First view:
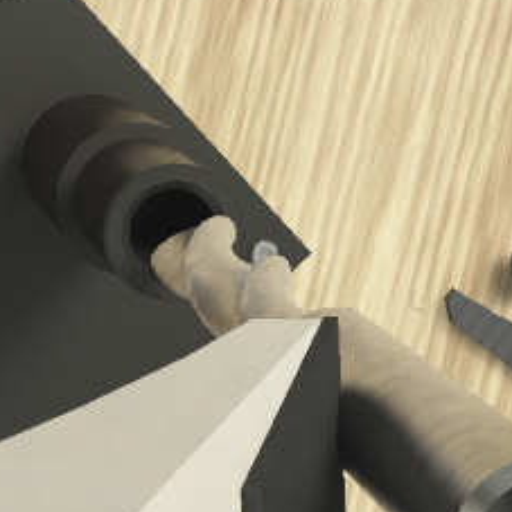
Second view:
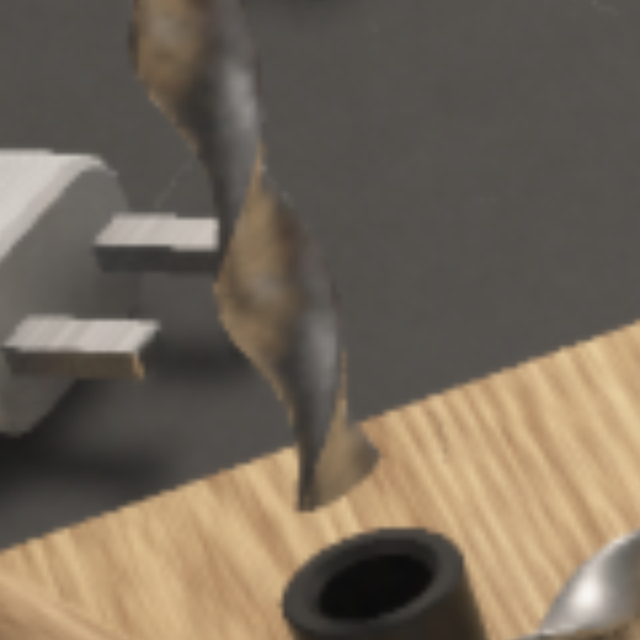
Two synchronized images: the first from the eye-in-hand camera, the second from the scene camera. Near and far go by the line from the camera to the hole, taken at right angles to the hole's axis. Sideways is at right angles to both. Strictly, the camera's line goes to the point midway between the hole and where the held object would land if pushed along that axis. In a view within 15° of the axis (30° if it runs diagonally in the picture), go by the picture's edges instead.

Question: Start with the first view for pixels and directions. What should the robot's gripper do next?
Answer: It's lined up and straight, so push it straight in.

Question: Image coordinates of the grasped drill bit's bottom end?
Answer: (193, 248)

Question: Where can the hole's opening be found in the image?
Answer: (174, 232)

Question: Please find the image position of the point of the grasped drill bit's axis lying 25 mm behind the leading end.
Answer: (245, 292)

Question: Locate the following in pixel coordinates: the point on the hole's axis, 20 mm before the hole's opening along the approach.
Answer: (211, 263)

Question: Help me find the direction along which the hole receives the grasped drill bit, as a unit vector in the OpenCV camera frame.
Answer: [-0.40, -0.14, 0.91]

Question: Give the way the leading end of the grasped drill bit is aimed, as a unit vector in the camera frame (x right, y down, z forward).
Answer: [-0.40, -0.14, 0.91]

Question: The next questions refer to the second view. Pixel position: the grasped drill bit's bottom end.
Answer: (338, 481)

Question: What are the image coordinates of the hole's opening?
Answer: (371, 579)

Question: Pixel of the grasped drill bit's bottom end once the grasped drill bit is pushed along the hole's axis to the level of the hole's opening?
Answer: (371, 579)

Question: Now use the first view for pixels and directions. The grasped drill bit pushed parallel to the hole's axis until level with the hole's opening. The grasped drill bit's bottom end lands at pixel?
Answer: (175, 232)
